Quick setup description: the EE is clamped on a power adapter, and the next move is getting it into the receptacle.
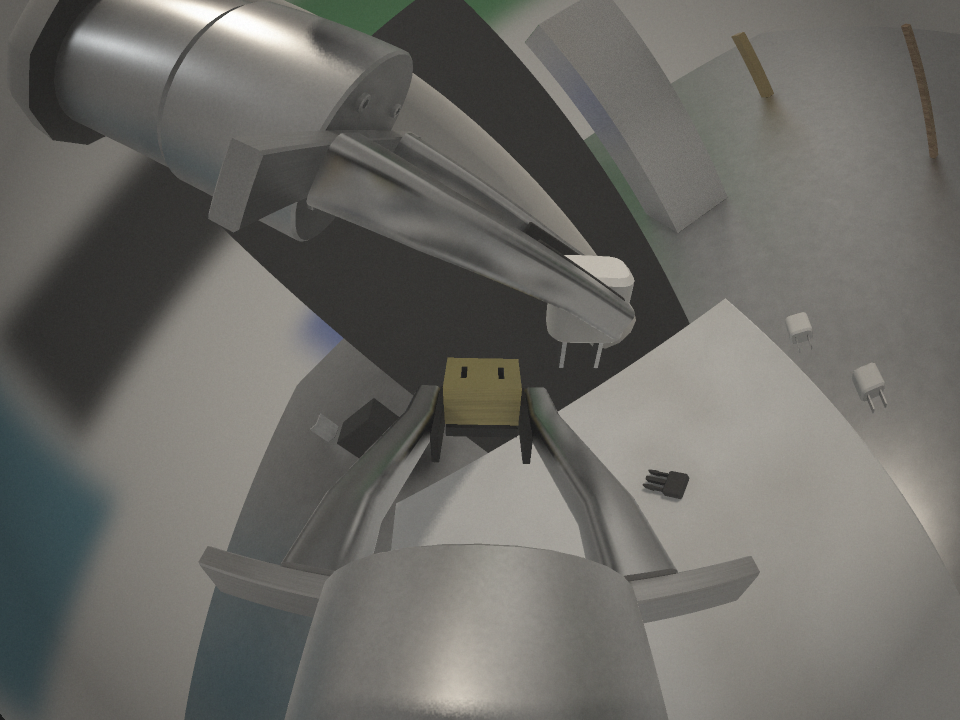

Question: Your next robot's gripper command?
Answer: Tilt the power adapter's rear end 9° further from the camera, pivoting on its leading end. Twist it 2° anticlockwise, as seen from its rear end. Shift the power adapter 32.9 mm to the left and 11.1 mm nearer to the camera. Then push it straight in.
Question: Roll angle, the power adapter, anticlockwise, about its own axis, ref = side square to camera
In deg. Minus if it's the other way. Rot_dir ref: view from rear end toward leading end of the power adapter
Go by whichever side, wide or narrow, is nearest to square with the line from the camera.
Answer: 15
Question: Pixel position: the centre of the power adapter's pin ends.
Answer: (577, 362)
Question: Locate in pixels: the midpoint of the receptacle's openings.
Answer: (482, 372)
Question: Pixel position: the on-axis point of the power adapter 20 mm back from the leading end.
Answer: (585, 318)
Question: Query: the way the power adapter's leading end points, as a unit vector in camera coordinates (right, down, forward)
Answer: [0.02, 0.75, 0.66]
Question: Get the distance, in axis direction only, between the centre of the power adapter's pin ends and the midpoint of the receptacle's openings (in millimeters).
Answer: 0.8
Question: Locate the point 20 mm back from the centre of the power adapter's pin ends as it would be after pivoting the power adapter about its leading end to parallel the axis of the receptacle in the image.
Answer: (585, 313)
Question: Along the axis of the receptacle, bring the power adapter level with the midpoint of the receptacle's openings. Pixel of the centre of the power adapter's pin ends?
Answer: (576, 364)
